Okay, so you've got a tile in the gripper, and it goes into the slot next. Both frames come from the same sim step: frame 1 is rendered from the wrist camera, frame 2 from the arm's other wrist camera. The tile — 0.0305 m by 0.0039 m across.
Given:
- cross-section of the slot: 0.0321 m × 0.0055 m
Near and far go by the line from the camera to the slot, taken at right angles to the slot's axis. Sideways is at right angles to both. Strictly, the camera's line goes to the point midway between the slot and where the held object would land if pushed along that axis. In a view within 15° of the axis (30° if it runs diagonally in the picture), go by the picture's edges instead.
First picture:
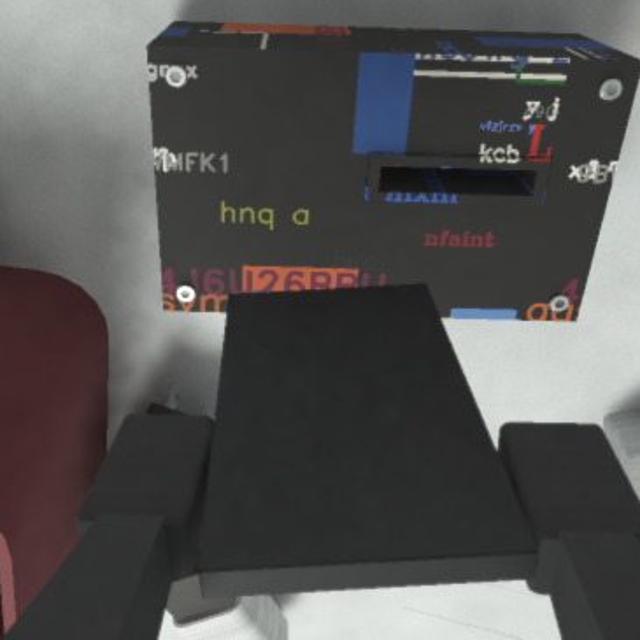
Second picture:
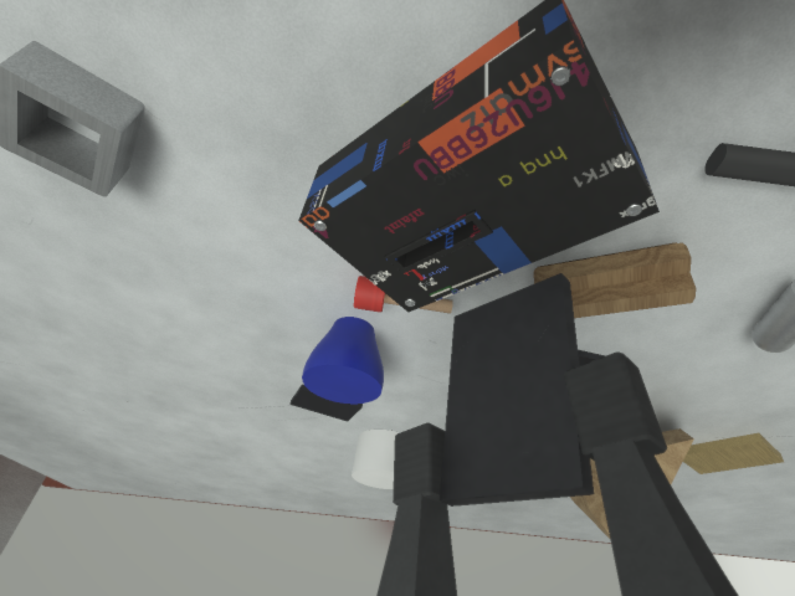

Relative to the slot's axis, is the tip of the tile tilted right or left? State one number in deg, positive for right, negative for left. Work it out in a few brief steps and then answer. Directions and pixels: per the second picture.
Tip at (507, 299)
30 mm back along its center line: (508, 414)
If it were straight, that would be at (512, 413)
The difference has a component of 3.8 px left
At about 4.99 px/mm, that's 3.8 / 4.99 = 0.8 mm
Its rear end leans asin(0.8 / 30) = 2° that way, so its tip points right
=> +2

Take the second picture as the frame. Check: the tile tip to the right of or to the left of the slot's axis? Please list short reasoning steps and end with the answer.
Tip at (507, 299), slot at (435, 246)
Gap along the axis ≈ 38.6 mm
Pushed straight in, it lands at (503, 199)
Its miss has a component of 65.9 px right
Scale that way ≈ 3.18 px/mm
Offset = 65.9 / 3.18 = 20.7 mm
=> Right

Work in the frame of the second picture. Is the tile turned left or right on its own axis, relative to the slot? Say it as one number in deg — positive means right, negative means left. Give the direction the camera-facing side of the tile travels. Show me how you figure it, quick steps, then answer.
Across its tip, its midline runs from (458, 319) to (565, 276)
Matched to the slot, that would run from (456, 317) to (568, 279)
So it's rolled about 4° left
=> -4

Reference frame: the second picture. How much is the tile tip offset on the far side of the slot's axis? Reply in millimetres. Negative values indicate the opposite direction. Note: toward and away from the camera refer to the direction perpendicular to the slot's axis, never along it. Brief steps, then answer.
The second picture: tip at (507, 299), slot at (435, 246)
The first picture: tip at (327, 298), slot at (457, 181)
Let g be the gap along the axis, d the offset away from the second picture's camera, and s the offset to the right in the second picture
s ≈ 20.7 mm
In the second picture it looks 11.6 mm out along the axis: 0.71 g + 0.71 d - 0.07 s = 11.6
In the first picture it looks -26.0 mm across the axis (right is positive): 0.94 d - 0.33 s = -26.0
Solving: g = 38.8 mm, d = -20.4 mm
=> -20.4
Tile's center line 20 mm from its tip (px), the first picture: (340, 383)
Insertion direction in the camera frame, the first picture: [0.00, -0.42, 0.91]
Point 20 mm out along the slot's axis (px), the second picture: (431, 291)
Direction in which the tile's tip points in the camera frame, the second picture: [0.14, -0.78, 0.60]
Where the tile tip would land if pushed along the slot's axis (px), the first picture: (318, 199)
